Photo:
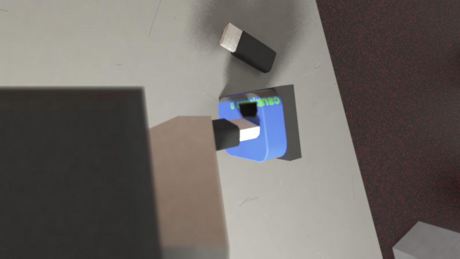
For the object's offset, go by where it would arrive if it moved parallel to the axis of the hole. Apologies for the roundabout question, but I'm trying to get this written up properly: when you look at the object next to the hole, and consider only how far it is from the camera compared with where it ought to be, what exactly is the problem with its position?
It's too close to the camera
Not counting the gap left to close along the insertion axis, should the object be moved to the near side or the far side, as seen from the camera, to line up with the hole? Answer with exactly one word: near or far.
far
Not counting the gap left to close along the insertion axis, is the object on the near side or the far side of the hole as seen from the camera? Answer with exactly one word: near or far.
near
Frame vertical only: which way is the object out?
Toward the bottom
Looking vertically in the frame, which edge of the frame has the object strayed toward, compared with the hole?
The bottom edge
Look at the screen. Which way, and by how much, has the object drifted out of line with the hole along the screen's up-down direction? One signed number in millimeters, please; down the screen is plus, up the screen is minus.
+10.9 mm
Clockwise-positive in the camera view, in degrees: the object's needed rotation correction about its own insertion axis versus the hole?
-17°
